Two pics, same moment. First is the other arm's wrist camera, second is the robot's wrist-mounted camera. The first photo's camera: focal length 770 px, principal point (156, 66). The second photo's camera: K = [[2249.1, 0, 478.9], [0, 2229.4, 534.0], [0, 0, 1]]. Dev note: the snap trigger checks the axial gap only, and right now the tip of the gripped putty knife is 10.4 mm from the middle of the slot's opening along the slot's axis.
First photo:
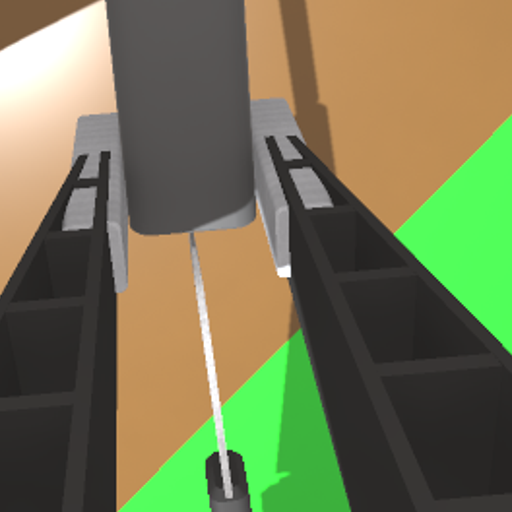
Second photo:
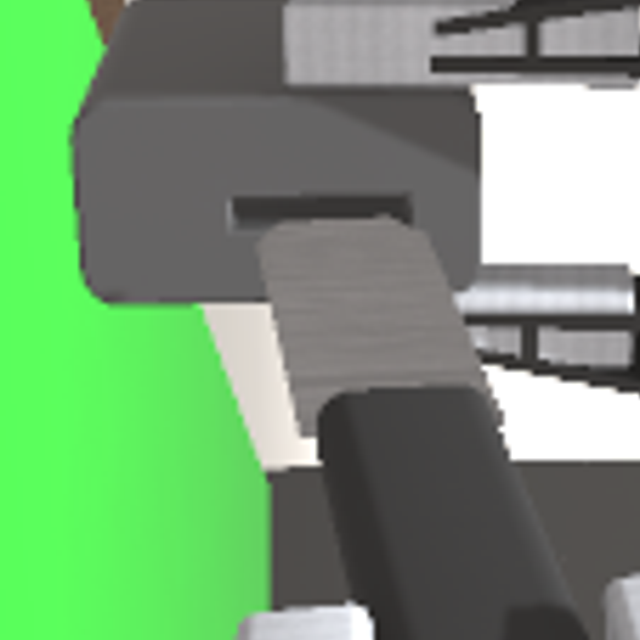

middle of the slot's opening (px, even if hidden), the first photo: (195, 188)
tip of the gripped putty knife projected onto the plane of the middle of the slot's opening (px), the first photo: (188, 193)
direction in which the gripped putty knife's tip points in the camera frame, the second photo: [-0.16, -0.45, 0.88]
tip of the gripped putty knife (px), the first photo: (191, 235)
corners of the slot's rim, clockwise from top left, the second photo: (231, 201), (407, 196), (407, 226), (233, 230)
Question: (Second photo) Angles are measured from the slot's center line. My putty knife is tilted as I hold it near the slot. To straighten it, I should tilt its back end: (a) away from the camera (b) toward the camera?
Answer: b
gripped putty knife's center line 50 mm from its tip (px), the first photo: (219, 431)
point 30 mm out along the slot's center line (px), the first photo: (205, 305)
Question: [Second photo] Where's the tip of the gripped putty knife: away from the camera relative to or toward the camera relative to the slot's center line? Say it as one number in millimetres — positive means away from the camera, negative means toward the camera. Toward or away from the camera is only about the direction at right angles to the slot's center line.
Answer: -1.8
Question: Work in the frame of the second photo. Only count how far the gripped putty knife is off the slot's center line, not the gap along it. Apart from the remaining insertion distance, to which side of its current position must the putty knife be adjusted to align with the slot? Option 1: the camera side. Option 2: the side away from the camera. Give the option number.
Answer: 2
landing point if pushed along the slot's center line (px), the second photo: (335, 199)
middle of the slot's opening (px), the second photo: (320, 213)
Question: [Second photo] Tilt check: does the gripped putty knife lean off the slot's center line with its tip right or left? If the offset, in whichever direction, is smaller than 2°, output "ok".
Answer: left
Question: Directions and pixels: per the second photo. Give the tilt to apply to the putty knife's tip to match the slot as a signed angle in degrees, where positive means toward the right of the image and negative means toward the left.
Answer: +5.7°
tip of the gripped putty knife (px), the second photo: (335, 222)
